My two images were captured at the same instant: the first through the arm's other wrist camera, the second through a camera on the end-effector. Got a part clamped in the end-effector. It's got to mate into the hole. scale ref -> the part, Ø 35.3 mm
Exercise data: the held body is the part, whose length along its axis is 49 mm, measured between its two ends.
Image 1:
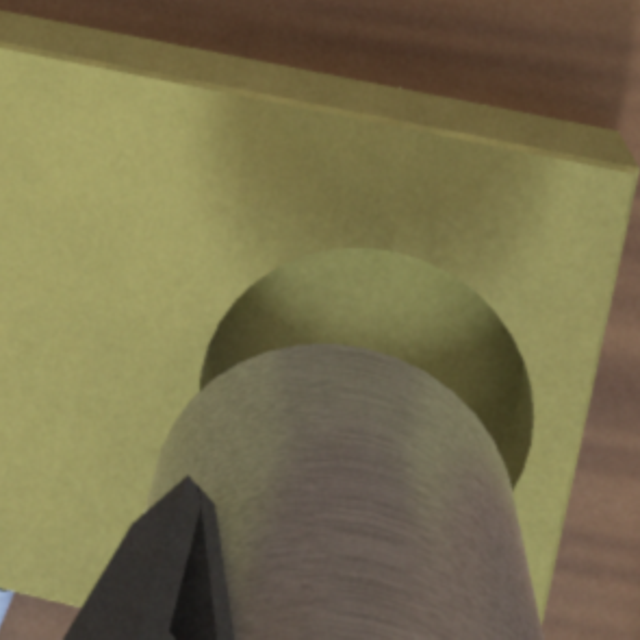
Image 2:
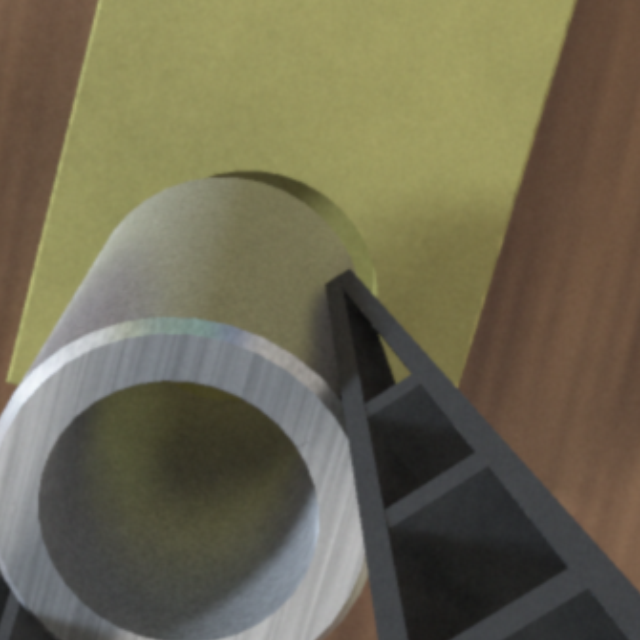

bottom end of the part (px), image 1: (330, 517)
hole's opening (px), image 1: (363, 408)
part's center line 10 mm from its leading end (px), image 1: (329, 586)
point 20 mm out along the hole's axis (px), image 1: (362, 521)
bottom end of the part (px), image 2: (225, 310)
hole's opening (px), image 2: (250, 294)
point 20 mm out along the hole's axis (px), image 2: (240, 347)
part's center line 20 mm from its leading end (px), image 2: (209, 375)
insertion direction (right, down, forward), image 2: [0.08, -0.14, 0.99]
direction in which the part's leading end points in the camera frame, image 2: [0.09, -0.16, 0.98]
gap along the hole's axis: 16 mm
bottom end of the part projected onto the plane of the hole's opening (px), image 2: (234, 271)
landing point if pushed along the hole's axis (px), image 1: (335, 429)

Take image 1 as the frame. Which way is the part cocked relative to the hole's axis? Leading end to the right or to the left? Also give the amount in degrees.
1° left

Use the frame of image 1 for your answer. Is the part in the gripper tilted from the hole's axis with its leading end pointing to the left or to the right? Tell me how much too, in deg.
1° left

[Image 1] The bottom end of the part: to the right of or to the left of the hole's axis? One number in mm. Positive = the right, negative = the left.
-3

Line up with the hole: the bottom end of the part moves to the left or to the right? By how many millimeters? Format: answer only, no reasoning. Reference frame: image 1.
3 mm right

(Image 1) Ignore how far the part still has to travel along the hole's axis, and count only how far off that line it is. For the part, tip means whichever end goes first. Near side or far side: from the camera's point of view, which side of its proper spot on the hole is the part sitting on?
Far side

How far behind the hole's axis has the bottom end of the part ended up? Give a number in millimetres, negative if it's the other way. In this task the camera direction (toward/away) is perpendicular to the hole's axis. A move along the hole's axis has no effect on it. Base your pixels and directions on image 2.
-3

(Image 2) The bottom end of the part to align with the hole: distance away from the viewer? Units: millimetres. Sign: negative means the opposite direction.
+3
